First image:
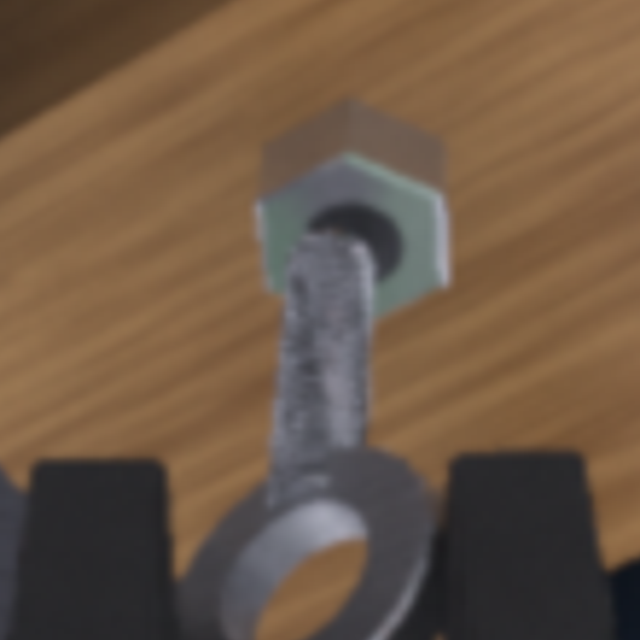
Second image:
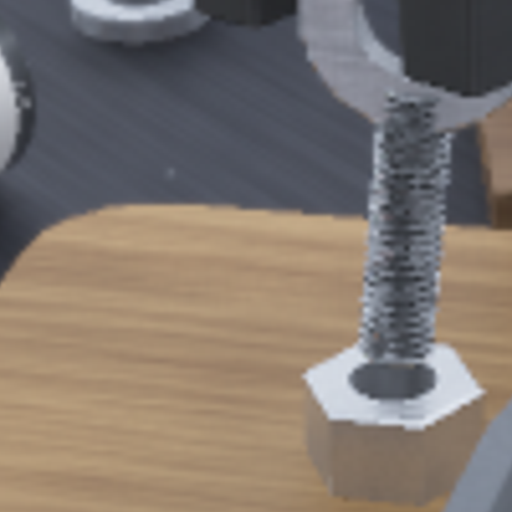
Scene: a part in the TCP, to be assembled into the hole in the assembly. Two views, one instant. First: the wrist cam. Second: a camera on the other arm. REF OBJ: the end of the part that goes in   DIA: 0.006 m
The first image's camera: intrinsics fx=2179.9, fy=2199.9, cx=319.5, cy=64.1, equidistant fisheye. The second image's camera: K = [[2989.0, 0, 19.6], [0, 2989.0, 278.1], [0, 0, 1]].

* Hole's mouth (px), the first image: (352, 246)
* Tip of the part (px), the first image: (330, 262)
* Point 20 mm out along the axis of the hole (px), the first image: (341, 432)
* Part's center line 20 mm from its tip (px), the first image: (316, 485)
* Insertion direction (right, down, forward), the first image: [0.05, -0.50, 0.87]
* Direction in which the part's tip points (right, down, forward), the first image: [0.04, -0.60, 0.80]
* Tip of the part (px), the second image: (395, 352)
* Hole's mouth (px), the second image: (393, 379)
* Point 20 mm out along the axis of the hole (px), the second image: (389, 152)
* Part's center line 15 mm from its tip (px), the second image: (410, 175)
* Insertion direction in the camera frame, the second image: [0.07, 0.88, 0.46]
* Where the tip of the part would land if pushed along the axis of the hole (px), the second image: (396, 389)
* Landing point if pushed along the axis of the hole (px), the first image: (332, 234)

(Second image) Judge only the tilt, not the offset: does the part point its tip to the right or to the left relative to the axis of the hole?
Left

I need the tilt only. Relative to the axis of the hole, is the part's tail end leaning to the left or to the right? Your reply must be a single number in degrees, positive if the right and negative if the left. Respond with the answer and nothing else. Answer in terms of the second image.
5.1

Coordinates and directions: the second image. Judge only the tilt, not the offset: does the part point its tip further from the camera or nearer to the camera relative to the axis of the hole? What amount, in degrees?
Nearer, 4.9°

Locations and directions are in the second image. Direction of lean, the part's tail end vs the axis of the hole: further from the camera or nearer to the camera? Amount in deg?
Further, 4.9°

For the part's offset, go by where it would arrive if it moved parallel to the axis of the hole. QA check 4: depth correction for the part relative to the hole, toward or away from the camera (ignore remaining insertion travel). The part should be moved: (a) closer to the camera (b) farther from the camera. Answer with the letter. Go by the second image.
b

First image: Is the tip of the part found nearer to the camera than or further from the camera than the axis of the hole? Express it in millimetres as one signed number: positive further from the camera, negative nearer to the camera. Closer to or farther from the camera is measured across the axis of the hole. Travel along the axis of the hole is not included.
-1

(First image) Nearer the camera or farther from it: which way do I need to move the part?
Farther from it.

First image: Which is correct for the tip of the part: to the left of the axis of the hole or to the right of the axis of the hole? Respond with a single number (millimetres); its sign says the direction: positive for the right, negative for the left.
-1

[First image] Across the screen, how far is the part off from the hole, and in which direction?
1 mm to the left
